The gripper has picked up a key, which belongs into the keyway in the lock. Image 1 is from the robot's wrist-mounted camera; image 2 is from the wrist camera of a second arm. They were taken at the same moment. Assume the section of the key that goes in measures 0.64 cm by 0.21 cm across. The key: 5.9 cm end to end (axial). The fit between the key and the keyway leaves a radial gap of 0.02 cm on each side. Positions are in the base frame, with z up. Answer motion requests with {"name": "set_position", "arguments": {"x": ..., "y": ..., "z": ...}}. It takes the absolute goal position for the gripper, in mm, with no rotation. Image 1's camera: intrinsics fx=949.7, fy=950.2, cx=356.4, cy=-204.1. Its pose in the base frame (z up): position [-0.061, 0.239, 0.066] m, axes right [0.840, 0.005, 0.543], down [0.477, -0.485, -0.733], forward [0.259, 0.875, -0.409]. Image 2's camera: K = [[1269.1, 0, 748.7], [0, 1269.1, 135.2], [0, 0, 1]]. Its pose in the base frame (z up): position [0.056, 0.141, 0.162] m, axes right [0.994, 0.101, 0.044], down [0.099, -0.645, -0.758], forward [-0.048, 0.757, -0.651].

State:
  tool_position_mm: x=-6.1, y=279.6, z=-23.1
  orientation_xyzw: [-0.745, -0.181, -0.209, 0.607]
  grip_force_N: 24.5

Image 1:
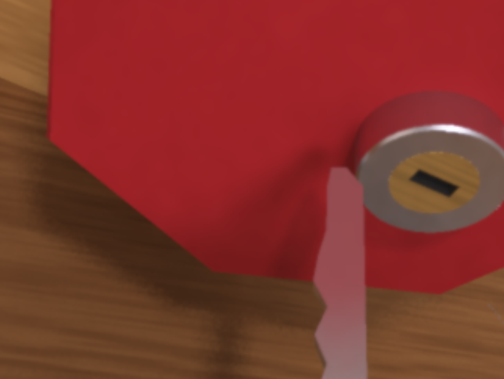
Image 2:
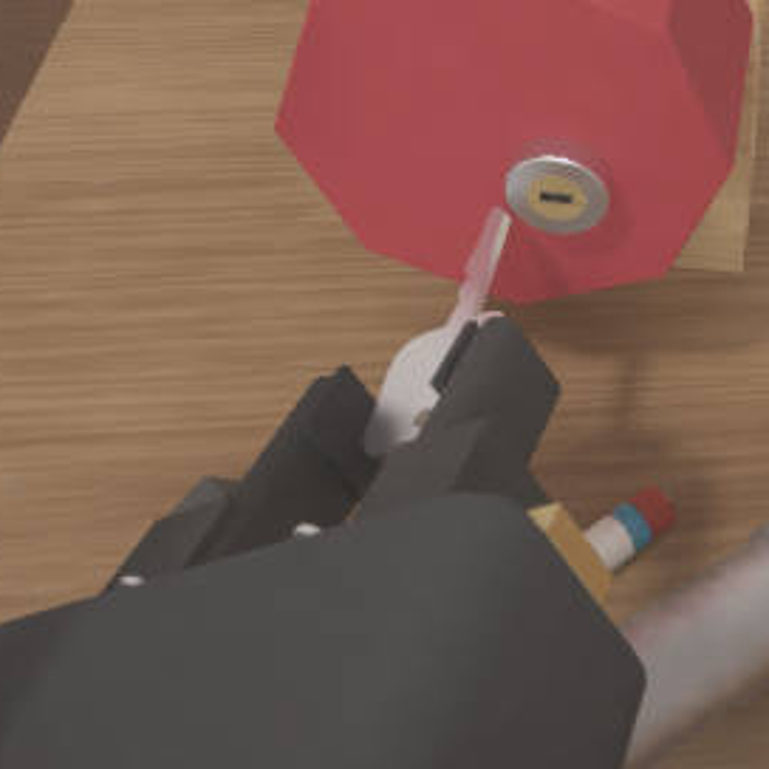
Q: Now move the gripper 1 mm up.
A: {"name": "set_position", "arguments": {"x": -6.1, "y": 279.6, "z": -22.1}}

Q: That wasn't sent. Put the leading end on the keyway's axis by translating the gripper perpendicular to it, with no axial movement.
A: {"name": "set_position", "arguments": {"x": 6.1, "y": 279.8, "z": -18.2}}
